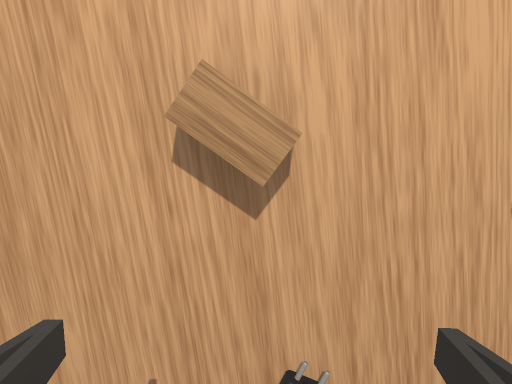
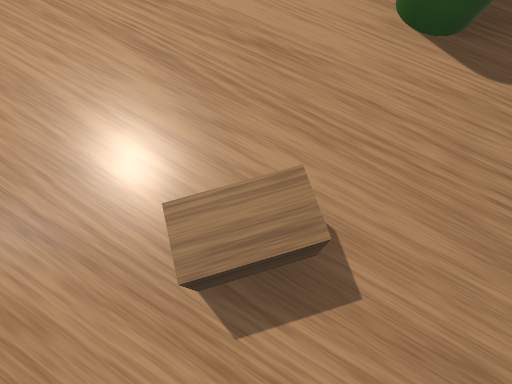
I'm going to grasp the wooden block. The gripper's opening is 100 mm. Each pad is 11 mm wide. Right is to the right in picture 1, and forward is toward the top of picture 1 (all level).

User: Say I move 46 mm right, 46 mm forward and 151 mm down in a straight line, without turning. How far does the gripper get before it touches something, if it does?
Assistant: About 158 mm
